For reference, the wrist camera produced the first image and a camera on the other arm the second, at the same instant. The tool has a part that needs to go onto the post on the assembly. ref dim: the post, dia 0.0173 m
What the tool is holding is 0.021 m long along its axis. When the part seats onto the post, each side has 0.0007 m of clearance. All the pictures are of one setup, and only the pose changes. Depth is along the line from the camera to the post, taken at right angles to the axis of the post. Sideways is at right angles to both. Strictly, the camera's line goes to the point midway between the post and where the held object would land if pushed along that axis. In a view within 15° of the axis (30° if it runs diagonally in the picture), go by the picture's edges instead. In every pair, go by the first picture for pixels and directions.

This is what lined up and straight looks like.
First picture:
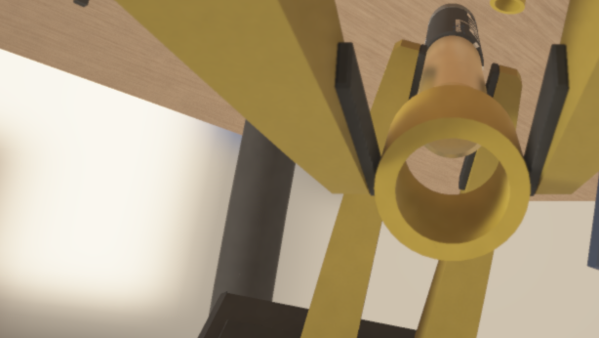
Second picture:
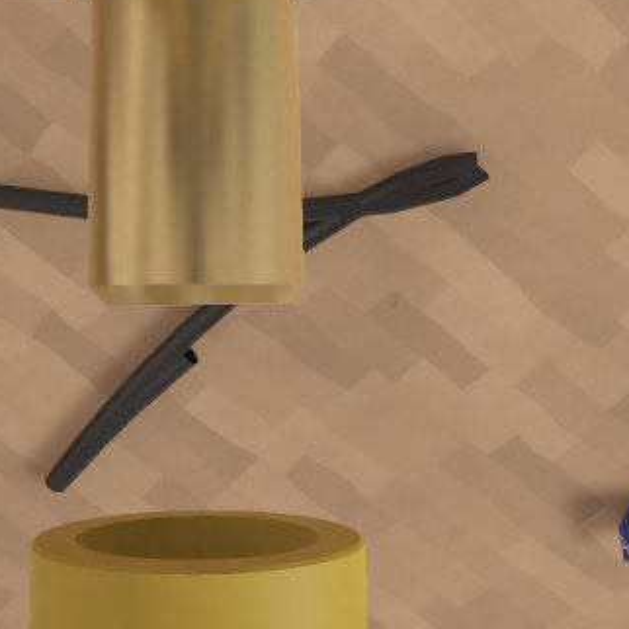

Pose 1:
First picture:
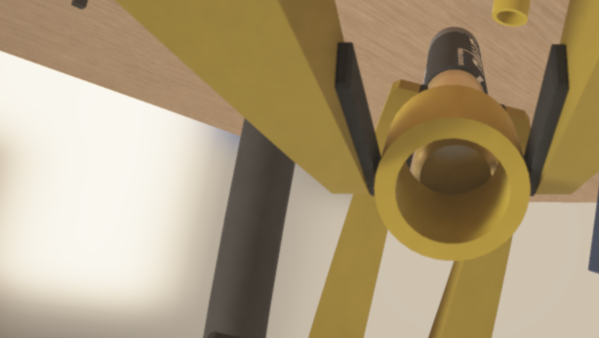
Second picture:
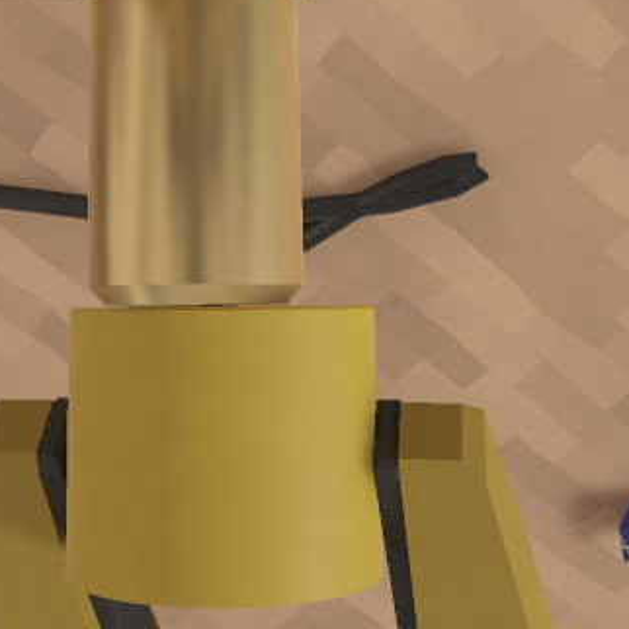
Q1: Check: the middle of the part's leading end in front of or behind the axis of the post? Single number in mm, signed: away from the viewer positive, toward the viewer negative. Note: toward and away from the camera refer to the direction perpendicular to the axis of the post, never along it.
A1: -6.2

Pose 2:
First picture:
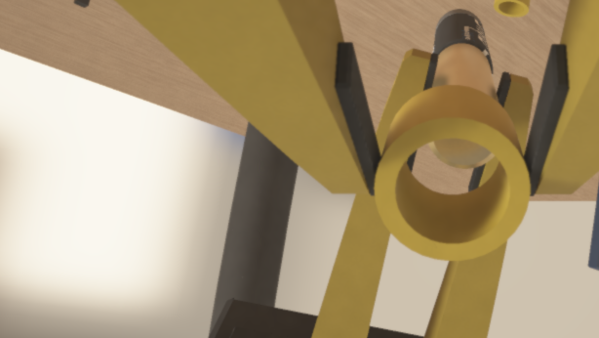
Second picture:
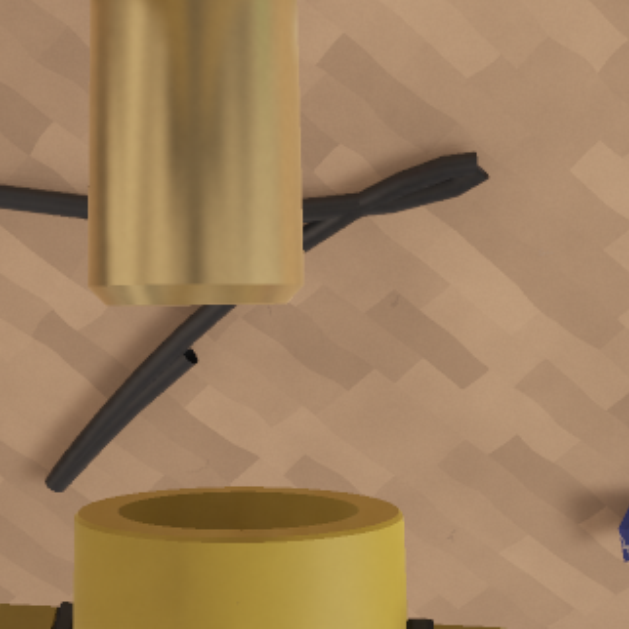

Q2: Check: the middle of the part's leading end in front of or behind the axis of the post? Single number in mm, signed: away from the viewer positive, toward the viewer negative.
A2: -2.0

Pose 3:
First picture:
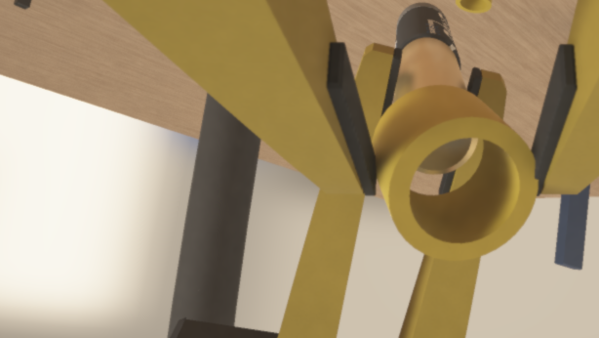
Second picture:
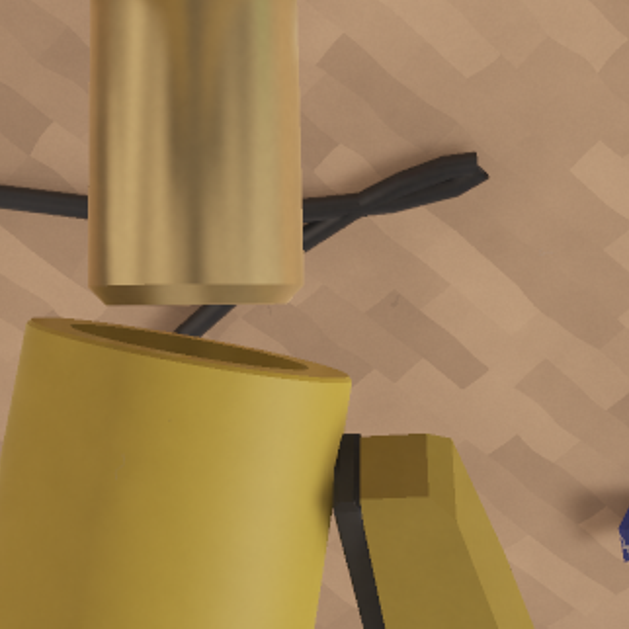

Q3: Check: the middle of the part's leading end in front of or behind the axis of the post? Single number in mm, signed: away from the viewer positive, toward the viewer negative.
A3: +1.8

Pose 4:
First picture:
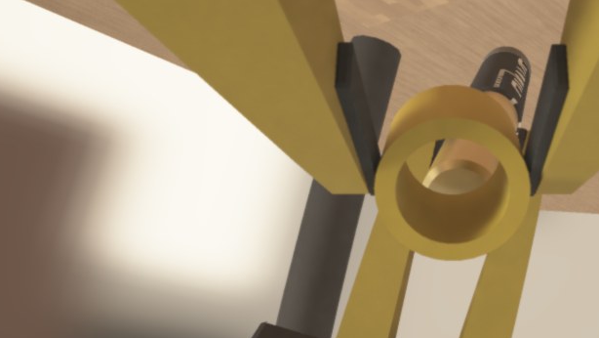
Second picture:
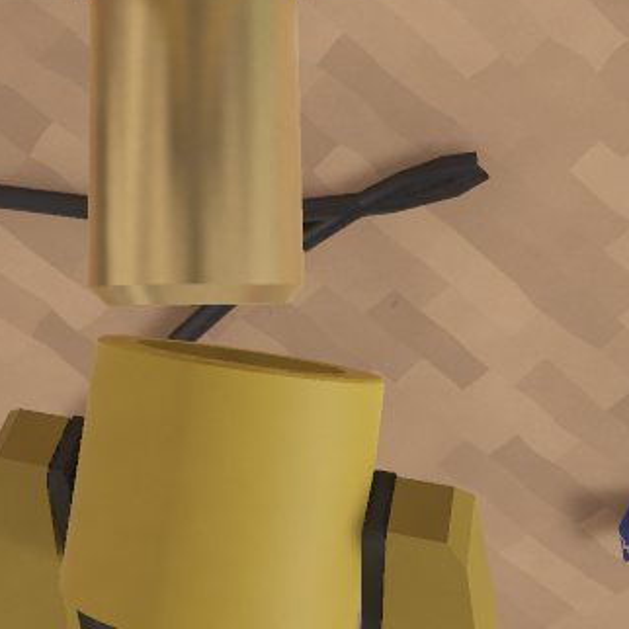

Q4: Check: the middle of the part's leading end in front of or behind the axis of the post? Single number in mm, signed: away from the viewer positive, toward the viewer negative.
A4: -11.5

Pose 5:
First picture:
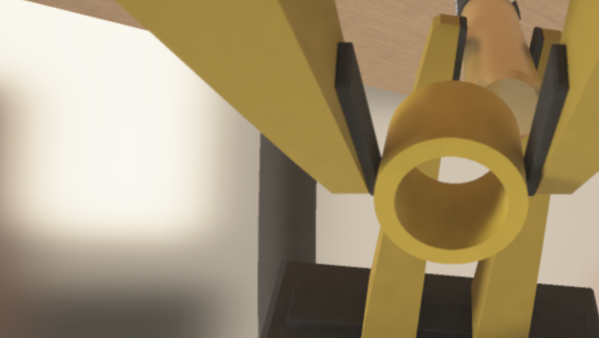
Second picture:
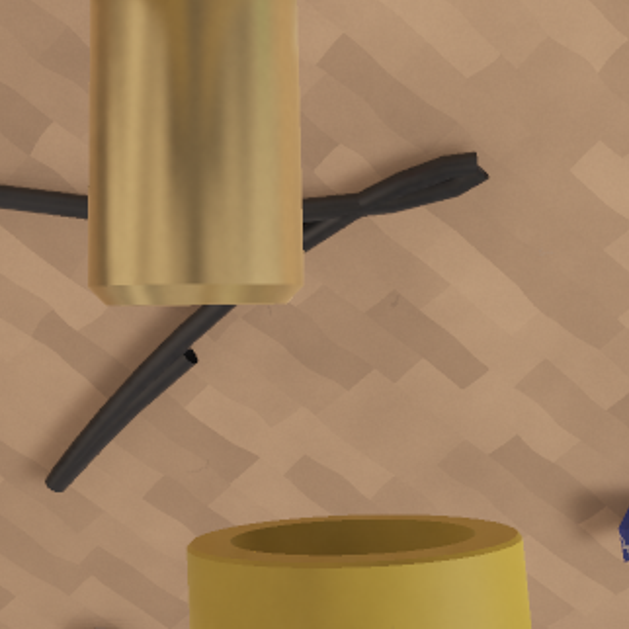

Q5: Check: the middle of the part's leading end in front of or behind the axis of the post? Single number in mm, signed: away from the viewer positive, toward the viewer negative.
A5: -3.1
